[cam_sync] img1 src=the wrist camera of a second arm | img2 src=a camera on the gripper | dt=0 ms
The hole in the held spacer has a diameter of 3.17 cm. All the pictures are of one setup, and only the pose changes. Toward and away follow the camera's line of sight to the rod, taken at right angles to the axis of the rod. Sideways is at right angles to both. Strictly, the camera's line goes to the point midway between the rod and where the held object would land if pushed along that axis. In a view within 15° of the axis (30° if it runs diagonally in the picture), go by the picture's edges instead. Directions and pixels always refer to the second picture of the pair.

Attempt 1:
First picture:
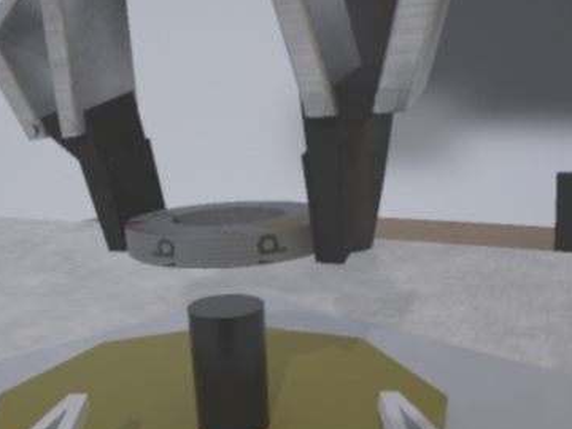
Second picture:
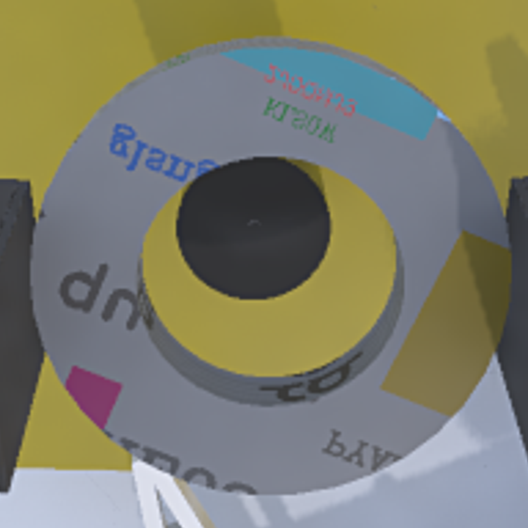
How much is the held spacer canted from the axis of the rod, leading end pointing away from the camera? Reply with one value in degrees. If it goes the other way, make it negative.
-0.3
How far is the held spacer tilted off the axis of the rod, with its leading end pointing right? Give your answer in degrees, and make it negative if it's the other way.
-0.3
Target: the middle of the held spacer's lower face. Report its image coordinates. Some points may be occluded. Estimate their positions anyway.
(268,262)

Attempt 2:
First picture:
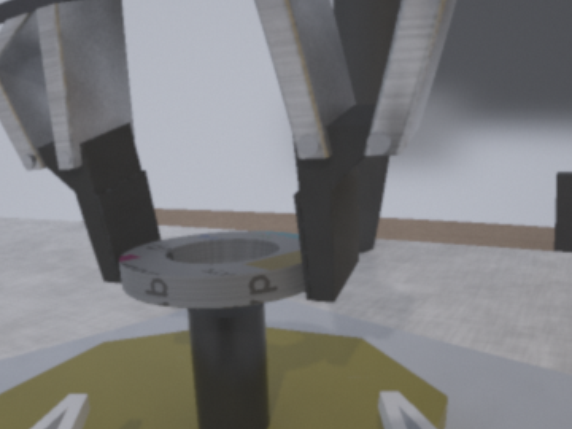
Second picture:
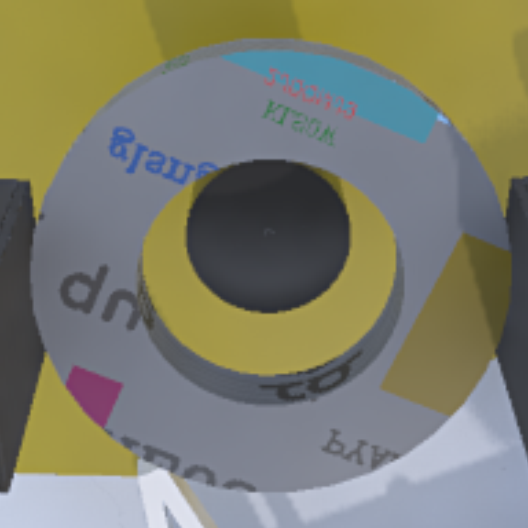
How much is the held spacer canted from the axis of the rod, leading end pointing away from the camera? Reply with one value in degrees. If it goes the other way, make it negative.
0.0
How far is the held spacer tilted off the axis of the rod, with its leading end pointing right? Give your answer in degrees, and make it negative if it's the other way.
0.0
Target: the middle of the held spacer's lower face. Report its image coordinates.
(269,262)

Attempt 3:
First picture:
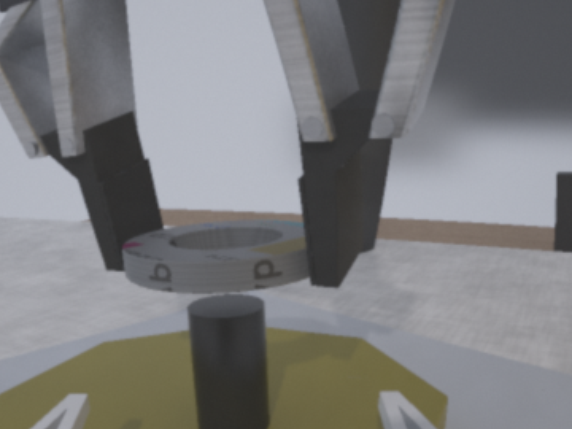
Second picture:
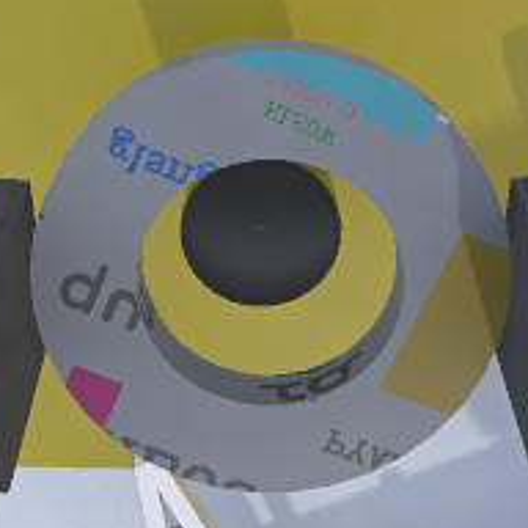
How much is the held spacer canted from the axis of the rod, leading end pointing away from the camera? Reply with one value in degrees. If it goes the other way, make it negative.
0.0
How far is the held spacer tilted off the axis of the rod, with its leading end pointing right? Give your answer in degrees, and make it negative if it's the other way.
+0.1
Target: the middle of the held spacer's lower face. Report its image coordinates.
(269,262)

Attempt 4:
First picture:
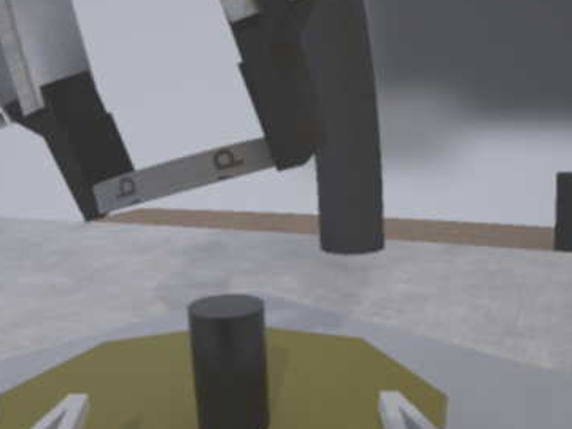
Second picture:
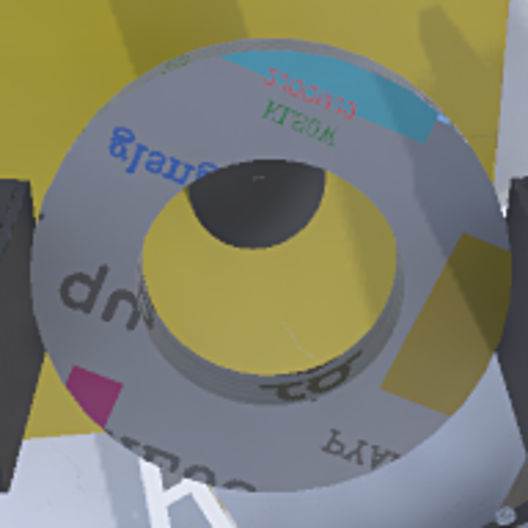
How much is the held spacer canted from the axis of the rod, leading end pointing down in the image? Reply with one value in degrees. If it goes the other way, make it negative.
-1.6
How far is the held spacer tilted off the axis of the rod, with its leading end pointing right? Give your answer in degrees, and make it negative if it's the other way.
+12.1
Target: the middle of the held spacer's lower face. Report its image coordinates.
(269,262)

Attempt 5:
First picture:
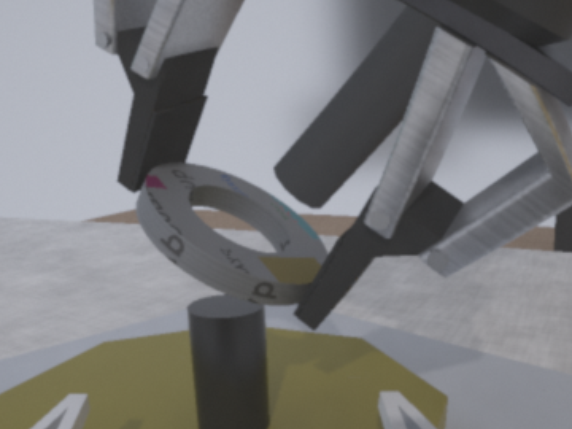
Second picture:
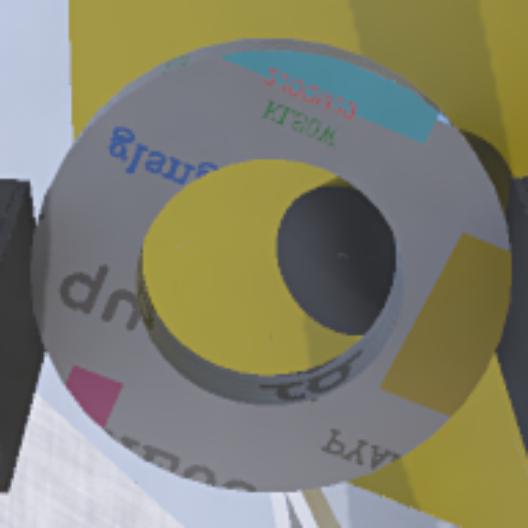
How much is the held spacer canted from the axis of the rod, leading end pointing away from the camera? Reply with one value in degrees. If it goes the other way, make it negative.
+27.1
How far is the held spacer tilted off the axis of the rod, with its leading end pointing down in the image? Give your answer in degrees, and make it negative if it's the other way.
-21.0
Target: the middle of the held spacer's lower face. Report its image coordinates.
(269,262)
